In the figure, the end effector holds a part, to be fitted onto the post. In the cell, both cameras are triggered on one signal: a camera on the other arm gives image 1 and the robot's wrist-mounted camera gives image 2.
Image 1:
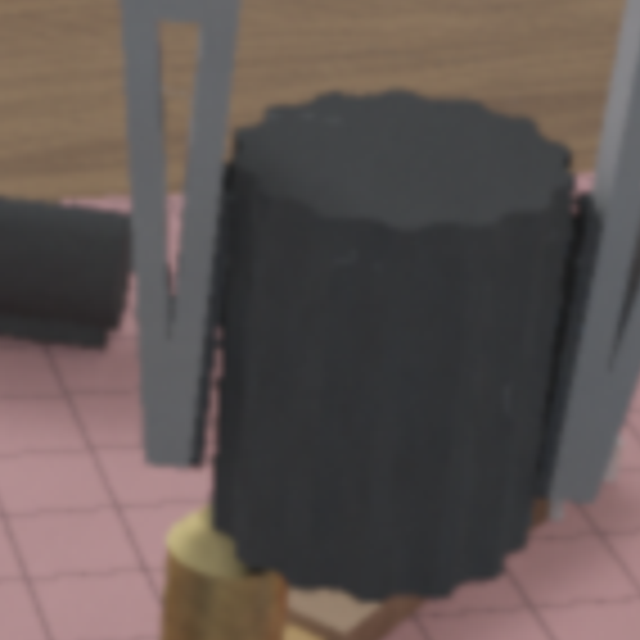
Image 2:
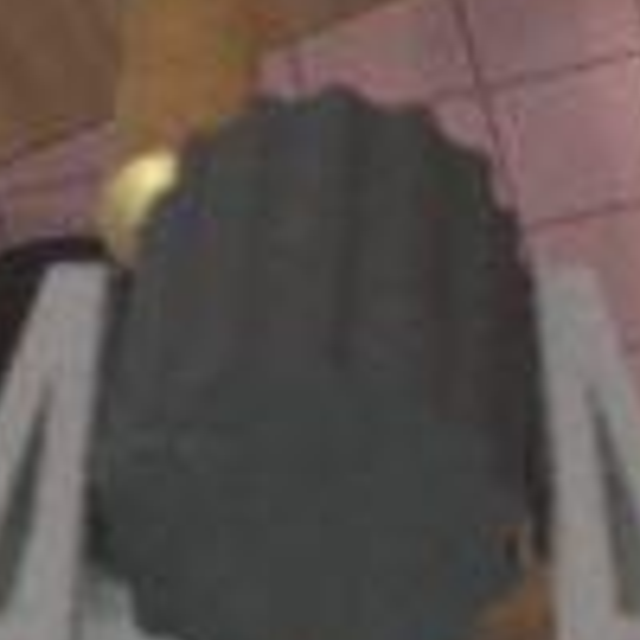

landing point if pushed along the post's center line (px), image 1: (366, 526)
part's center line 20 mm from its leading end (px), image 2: (312, 483)
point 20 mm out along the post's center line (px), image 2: (147, 474)
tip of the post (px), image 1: (233, 518)
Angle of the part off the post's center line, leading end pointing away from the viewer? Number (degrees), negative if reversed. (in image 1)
0
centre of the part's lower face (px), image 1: (367, 517)
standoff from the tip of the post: 0.7 mm
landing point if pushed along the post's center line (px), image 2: (332, 241)
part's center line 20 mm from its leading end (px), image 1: (396, 219)
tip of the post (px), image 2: (173, 240)
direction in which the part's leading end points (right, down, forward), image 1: [-0.01, 0.84, 0.54]
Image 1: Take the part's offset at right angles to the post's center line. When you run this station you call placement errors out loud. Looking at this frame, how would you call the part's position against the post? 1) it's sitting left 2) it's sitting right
2
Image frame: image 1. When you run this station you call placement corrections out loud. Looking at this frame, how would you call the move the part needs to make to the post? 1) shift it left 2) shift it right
1
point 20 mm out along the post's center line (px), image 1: (261, 222)
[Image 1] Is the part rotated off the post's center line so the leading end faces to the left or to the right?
right
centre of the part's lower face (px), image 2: (332, 248)
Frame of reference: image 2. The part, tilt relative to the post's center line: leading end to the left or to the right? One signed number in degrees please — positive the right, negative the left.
2
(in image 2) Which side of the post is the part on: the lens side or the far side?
the lens side
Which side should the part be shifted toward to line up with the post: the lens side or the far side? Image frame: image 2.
the far side
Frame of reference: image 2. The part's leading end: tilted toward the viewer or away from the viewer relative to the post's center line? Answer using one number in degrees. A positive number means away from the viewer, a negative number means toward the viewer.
0
